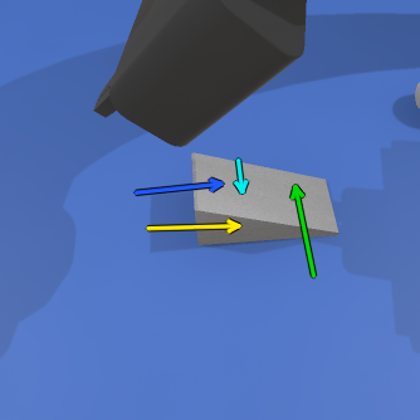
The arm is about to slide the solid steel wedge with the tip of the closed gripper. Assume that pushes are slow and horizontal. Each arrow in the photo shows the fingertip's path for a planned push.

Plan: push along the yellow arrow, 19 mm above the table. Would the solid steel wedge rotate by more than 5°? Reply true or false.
true
